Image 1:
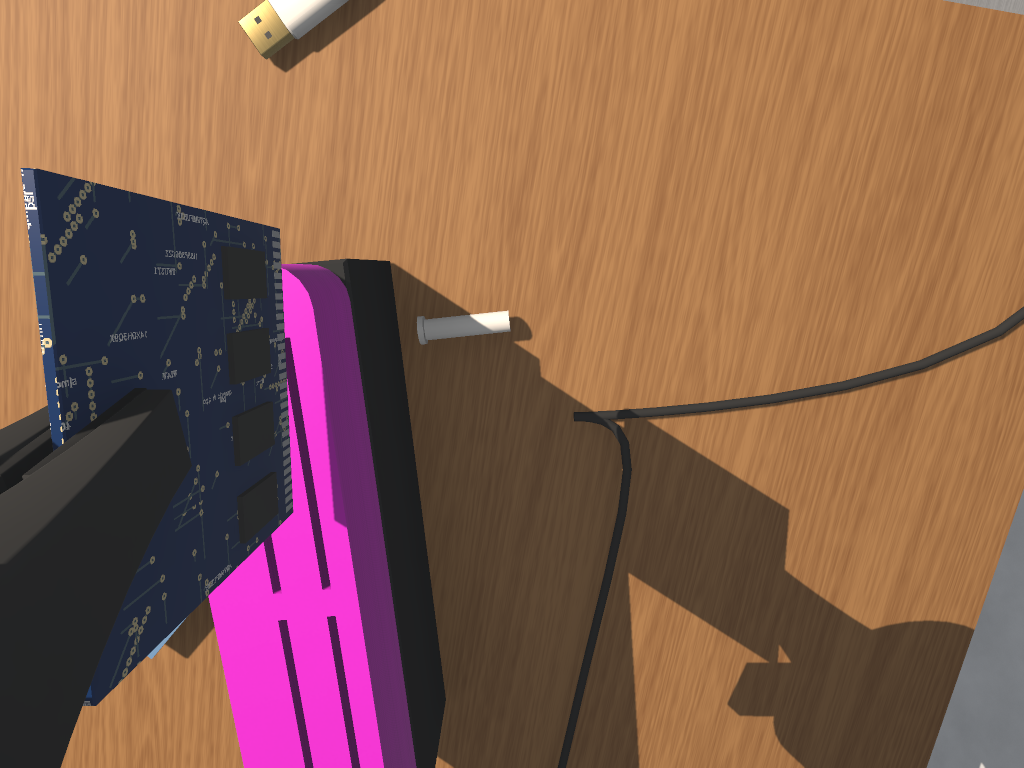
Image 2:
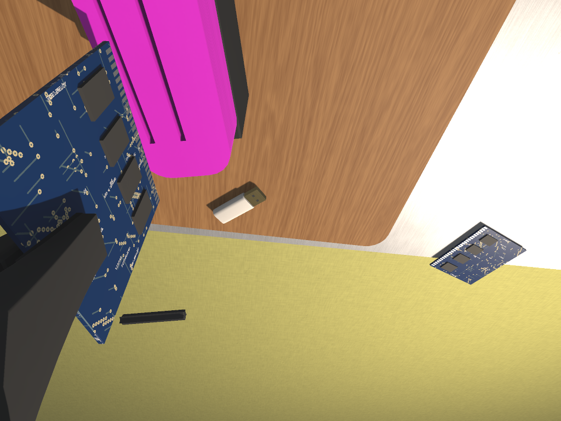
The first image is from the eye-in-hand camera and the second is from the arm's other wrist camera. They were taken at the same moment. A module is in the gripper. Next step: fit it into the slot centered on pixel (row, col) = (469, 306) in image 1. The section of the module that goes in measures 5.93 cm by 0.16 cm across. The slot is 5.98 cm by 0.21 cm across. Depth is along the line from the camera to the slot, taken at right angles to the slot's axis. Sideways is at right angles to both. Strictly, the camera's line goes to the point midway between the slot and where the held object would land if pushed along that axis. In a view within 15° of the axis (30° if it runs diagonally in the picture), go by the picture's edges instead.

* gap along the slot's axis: 7 mm
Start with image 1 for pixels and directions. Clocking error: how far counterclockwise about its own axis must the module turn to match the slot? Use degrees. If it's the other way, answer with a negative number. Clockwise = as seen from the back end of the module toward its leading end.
6
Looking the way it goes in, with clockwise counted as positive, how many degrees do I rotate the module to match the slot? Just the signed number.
-6
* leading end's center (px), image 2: [136, 134]
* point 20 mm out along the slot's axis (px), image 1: [271, 504]
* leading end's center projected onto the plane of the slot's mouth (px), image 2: [142, 125]
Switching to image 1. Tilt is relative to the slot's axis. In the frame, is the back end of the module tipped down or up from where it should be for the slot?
up
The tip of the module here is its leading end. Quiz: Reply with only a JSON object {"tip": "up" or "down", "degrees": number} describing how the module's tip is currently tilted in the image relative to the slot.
{"tip": "down", "degrees": 2}
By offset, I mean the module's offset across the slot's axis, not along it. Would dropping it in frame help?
Yes
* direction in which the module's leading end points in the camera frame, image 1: [0.02, -0.16, 0.99]
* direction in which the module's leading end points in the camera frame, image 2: [-0.03, -0.68, 0.73]
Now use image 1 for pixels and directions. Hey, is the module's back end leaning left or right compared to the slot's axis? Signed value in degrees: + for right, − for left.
-1
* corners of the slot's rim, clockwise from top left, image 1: [280, 340], [290, 339], [330, 587], [322, 588]
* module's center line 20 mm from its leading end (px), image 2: [116, 168]
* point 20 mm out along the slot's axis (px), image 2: [91, 81]
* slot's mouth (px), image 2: [119, 59]
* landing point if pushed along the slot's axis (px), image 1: [295, 370]
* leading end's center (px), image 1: [283, 375]
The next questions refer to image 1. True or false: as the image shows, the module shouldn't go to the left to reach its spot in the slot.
True
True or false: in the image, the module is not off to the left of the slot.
False
